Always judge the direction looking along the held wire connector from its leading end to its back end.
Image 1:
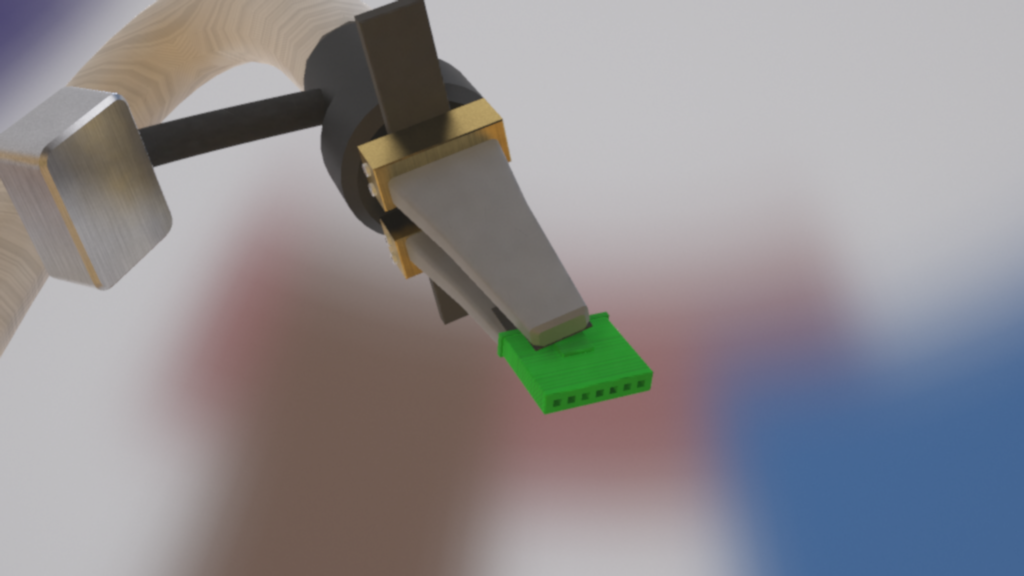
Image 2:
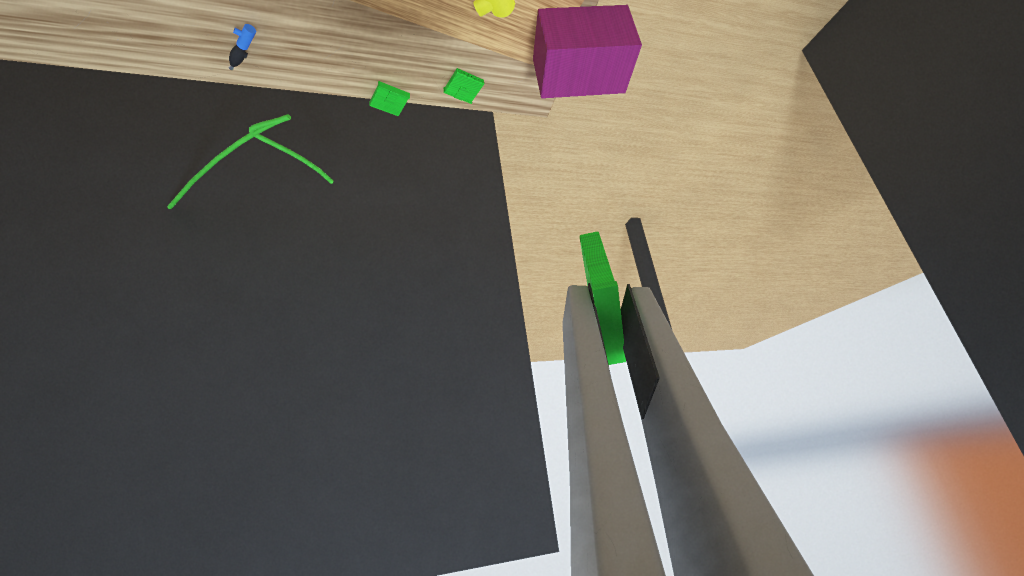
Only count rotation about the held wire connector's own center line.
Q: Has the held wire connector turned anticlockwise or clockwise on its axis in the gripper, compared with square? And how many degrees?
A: 15.3 degrees clockwise

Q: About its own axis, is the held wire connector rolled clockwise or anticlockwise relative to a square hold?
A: Clockwise
